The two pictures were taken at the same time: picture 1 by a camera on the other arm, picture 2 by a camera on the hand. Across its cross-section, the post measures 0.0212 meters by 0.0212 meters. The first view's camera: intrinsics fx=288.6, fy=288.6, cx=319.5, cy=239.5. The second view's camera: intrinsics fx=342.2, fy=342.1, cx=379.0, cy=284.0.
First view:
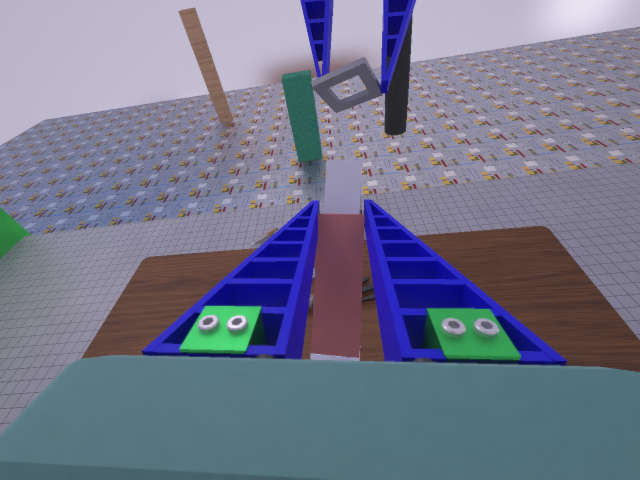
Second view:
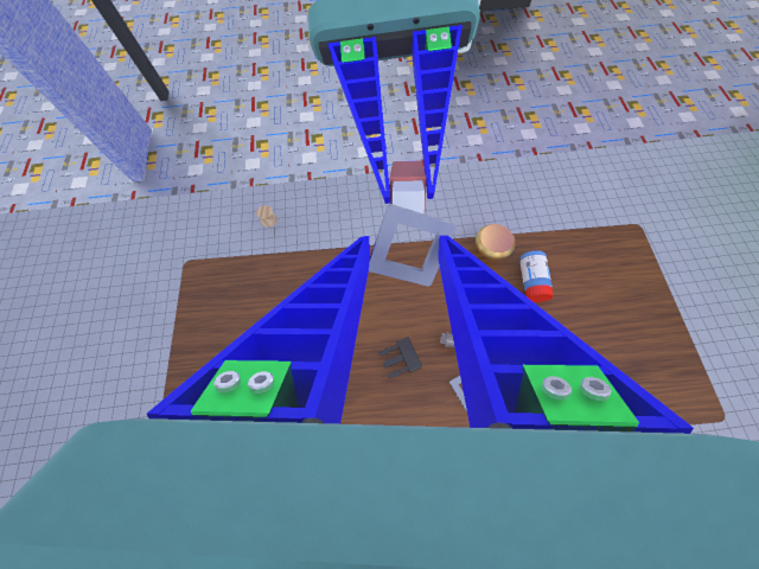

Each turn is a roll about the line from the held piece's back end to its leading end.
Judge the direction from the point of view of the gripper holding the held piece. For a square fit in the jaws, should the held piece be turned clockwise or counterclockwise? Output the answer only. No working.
Counterclockwise

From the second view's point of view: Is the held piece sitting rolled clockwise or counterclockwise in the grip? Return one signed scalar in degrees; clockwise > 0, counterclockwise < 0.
20.1
